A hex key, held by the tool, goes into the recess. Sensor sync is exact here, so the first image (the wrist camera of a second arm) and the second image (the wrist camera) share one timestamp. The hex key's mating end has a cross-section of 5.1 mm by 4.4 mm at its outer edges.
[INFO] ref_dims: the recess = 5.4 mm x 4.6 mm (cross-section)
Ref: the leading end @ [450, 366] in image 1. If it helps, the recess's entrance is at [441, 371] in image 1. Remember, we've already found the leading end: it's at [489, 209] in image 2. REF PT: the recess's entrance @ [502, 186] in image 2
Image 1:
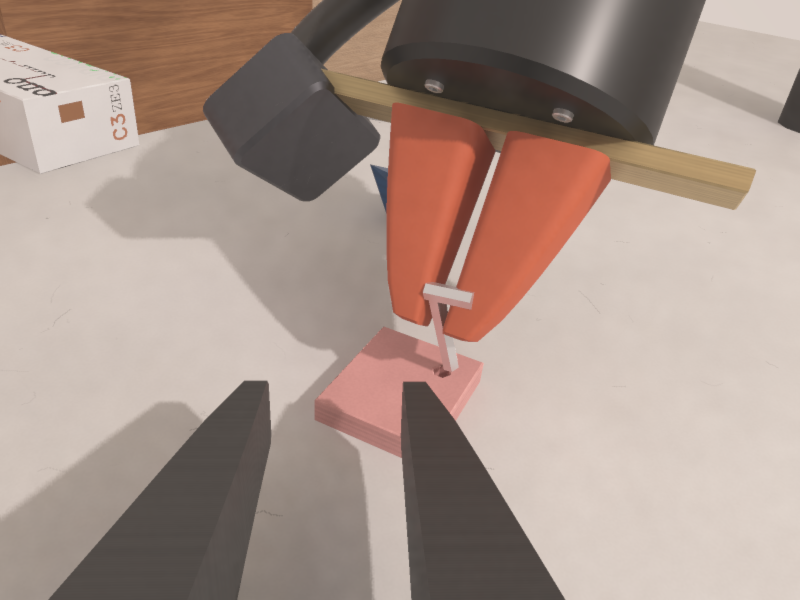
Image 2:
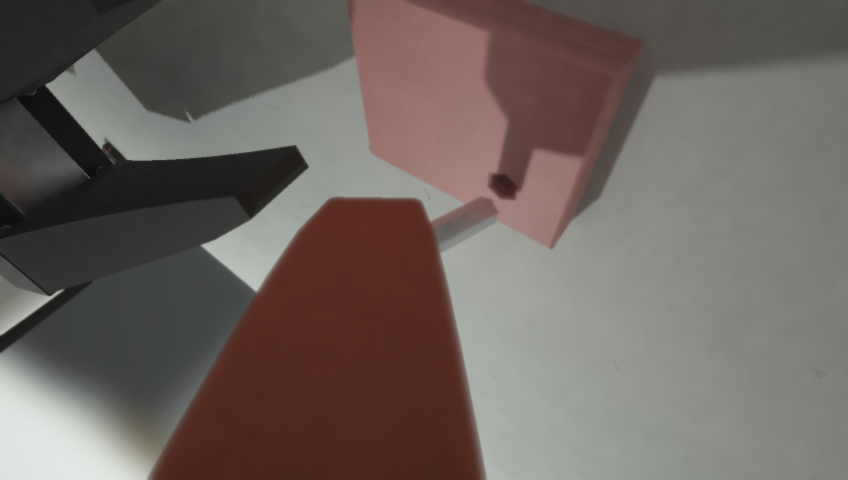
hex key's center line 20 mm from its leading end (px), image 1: [441, 320]
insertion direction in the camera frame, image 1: [-0.09, 0.83, 0.55]
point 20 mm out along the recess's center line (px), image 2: [432, 271]
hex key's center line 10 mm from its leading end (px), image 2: [443, 233]
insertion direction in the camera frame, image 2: [0.59, -0.67, 0.45]
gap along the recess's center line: 3 mm
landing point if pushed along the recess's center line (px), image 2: [499, 196]
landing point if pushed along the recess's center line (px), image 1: [449, 374]
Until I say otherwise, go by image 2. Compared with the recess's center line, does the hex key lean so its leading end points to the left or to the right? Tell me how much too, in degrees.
19° right
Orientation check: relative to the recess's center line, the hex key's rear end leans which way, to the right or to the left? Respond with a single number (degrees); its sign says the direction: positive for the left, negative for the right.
+19
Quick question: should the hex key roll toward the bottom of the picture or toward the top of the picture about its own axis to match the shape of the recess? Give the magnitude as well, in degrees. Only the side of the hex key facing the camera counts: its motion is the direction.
1° up
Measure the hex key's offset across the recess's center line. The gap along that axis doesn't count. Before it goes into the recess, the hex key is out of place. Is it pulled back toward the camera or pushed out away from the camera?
Pushed out
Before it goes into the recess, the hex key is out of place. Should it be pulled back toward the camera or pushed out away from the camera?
Pulled back
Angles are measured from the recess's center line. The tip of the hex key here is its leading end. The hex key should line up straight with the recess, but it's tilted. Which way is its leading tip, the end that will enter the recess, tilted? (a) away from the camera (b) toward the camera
a
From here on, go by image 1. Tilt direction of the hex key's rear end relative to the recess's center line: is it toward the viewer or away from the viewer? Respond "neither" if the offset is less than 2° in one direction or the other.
toward
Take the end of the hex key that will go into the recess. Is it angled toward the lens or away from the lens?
Away from the lens
